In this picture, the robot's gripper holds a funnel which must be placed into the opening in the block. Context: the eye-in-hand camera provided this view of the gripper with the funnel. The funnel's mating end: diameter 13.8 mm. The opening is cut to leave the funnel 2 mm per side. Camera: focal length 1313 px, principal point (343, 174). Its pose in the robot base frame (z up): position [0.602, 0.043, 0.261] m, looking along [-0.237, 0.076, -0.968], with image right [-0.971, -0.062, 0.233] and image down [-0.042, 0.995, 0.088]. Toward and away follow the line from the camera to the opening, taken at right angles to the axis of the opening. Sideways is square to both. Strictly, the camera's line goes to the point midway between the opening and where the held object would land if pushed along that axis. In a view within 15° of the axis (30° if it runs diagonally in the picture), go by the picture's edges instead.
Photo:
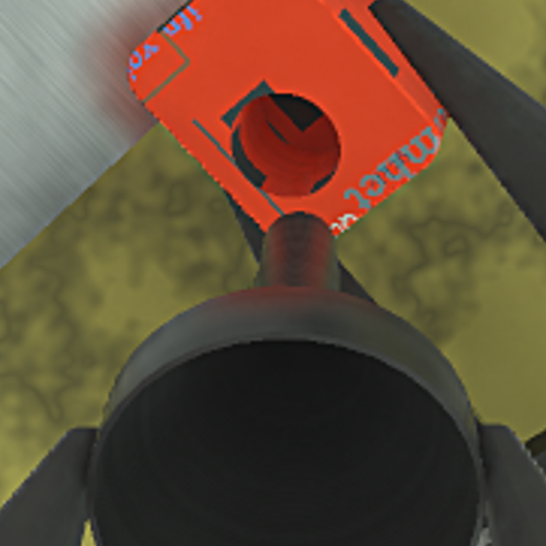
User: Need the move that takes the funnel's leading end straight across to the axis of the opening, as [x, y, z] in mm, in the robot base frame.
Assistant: [5.6, -11.5, 2.1]

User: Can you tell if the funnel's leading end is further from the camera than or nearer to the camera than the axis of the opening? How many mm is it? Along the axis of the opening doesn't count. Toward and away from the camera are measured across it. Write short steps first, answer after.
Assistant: Leading end at (299, 243), opening at (285, 146)
Gap along the axis ≈ 8.9 mm
Pushed straight in, it lands at (312, 218)
Its miss has a component of 49.9 px further from the camera
Scale that way ≈ 5.59 px/mm
Offset = 49.9 / 5.59 = 8.9 mm
=> 8.9 mm further

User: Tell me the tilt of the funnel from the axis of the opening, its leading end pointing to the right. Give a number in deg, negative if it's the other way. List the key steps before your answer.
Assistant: Leading end at (299, 243)
50 mm back along its center line: (290, 433)
If it were straight, that would be at (204, 430)
The difference has a component of 75.2 px to the right
At about 8.36 px/mm, that's 75.2 / 8.36 = 9.0 mm
Its tail end leans asin(9.0 / 50) = 10° that way, so its leading end points to the left
=> -10

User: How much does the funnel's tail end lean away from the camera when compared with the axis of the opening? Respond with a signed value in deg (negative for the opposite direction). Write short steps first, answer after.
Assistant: Leading end at (299, 243)
50 mm back along its center line: (290, 433)
If it were straight, that would be at (204, 430)
The difference has a component of 32.9 px nearer to the camera
At about 6.73 px/mm, that's 32.9 / 6.73 = 4.9 mm
Its tail end leans asin(4.9 / 50) = 6° that way, so its leading end points further from the camera
=> -6

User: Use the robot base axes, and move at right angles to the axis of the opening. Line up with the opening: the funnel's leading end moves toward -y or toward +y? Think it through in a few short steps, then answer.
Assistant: Move to the right ≈ -9.4 mm, along [-0.87, 0.44, 0.22]
Move further from the camera ≈ -8.9 mm, along [0.30, 0.83, -0.47]
y: -9.4 × 0.44 + -8.9 × 0.83 = -11.5 mm
=> -y

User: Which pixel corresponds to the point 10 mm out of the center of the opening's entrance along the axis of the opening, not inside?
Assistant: (269, 171)
